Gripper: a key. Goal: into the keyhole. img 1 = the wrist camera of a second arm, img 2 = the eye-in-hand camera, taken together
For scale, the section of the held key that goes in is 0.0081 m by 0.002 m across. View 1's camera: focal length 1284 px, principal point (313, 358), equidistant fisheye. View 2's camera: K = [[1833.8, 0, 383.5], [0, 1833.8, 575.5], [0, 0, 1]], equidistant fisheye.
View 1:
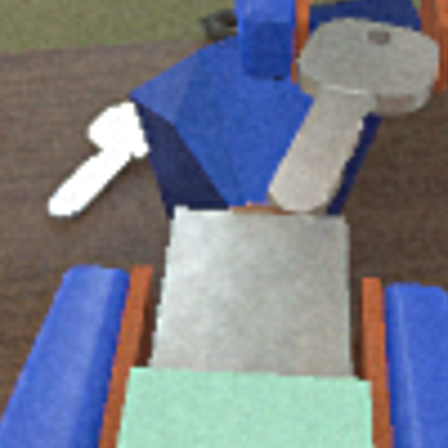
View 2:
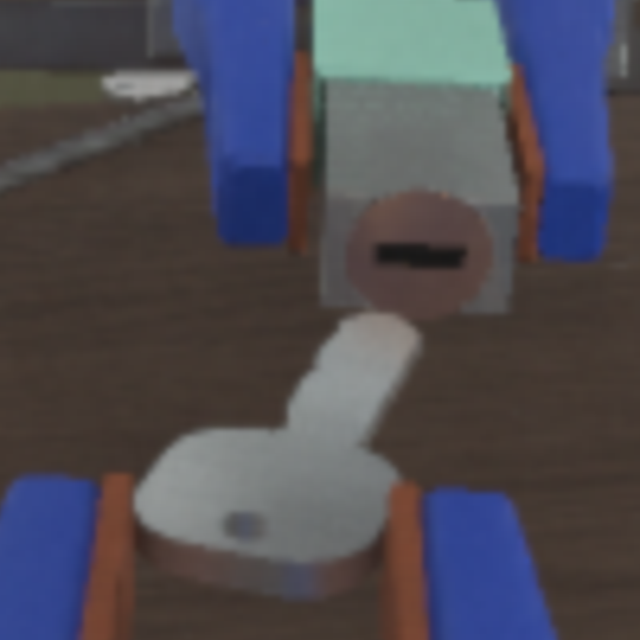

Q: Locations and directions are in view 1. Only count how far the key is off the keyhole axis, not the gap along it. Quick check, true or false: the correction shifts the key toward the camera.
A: True

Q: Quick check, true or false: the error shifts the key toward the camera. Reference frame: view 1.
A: False

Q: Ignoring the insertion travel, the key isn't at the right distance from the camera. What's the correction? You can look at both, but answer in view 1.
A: Bring it closer to the camera.

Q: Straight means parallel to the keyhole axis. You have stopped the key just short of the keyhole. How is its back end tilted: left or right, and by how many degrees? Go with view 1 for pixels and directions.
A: Right, 16°

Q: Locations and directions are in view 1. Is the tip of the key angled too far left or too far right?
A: Too far left

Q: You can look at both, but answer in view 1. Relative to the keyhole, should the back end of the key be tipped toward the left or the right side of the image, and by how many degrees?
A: Toward the left side, 16 degrees

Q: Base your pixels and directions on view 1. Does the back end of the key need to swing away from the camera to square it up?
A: Yes

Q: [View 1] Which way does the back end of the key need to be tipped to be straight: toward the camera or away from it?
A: The back end needs to be tipped away from the camera.

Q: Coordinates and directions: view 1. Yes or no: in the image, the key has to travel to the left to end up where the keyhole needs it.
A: Yes

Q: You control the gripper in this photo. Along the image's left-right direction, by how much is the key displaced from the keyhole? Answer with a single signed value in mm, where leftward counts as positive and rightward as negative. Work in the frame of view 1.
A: -4 mm

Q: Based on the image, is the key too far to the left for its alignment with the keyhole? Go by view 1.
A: No
